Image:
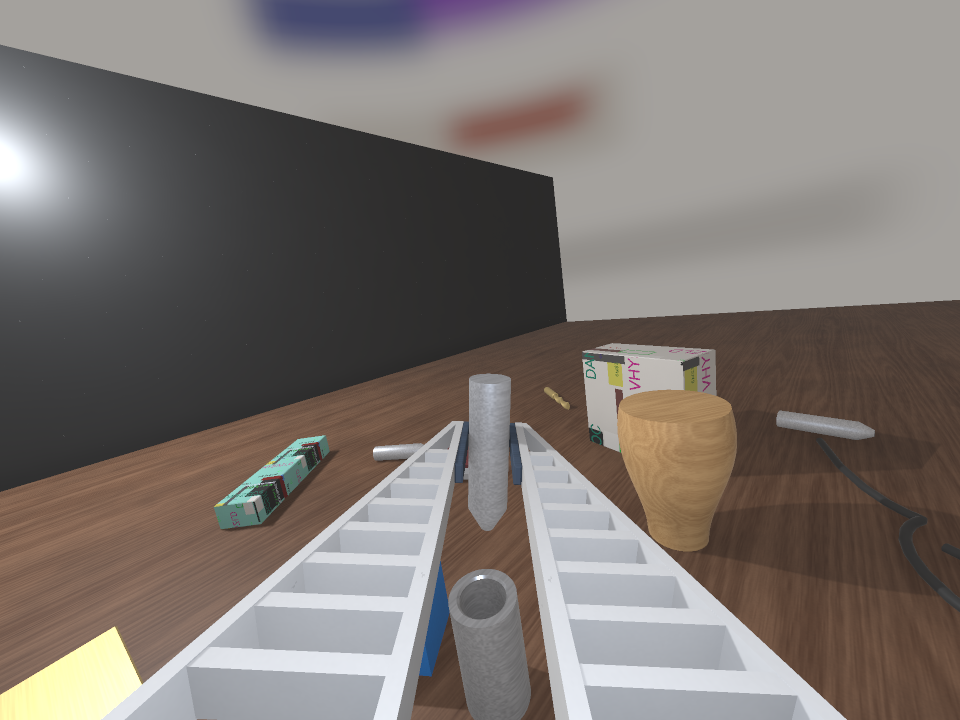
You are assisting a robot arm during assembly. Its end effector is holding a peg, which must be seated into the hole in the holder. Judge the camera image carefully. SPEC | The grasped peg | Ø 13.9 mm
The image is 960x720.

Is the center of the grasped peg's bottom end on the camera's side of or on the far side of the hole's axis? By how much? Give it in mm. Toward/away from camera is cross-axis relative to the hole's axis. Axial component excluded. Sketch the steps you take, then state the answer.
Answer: Lower end at [487, 526], hole at [482, 595]
Gap along the axis ≈ 22.8 mm
Pushed straight in, it lands at [495, 580]
Its miss has a component of 11.6 px away from the camera
Scale that way ≈ 2.24 px/mm
Offset = 11.6 / 2.24 = 5.2 mm
Answer: 5.2 mm to the far side

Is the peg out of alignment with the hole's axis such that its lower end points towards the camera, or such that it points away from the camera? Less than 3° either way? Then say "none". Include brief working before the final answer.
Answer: If it were straight, the peg would be seen about 54° from end-on
It's seen about 53° from end-on
Its tail end leans 54 - 53 = 1° towards the camera, so its lower end points away from the camera
Answer: none
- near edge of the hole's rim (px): [485, 616]
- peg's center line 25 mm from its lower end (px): [488, 462]
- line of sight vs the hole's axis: 46°
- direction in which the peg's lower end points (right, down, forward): [-0.01, 0.98, 0.20]
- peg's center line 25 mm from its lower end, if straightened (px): [477, 462]
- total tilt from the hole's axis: 9°
